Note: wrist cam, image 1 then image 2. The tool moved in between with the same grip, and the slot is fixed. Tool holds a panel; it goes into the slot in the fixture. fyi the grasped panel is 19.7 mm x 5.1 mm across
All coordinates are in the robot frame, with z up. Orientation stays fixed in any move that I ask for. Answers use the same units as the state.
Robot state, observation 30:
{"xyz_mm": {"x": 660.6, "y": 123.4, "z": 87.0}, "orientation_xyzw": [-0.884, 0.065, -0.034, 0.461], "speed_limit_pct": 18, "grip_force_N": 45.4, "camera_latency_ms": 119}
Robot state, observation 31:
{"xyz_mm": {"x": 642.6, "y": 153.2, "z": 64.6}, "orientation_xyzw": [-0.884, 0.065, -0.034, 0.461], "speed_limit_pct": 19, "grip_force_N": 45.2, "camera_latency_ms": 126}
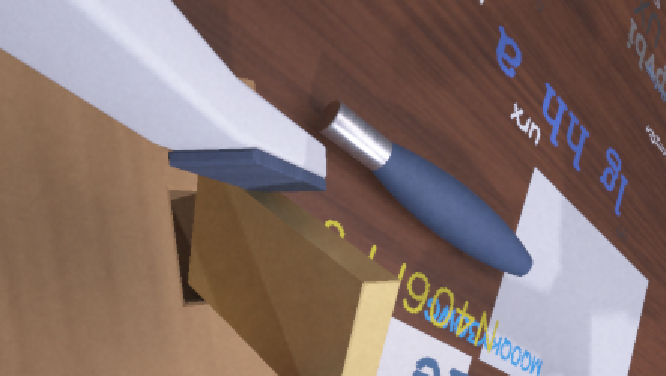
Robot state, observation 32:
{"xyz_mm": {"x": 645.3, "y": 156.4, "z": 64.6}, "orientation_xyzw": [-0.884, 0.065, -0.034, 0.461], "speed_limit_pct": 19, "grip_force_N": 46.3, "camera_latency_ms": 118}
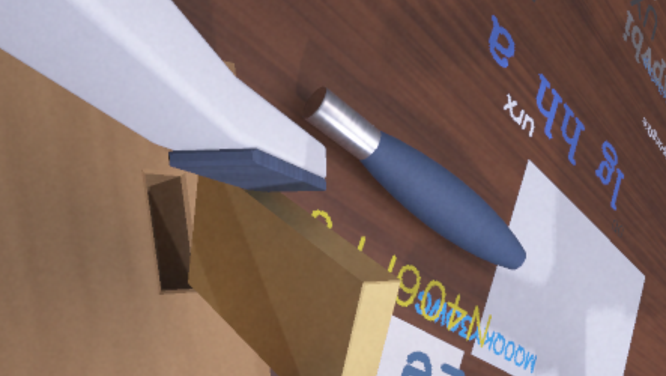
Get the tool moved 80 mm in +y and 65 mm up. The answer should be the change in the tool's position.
{"x": 0.0, "y": 80.0, "z": 65.0}
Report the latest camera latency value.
118 ms
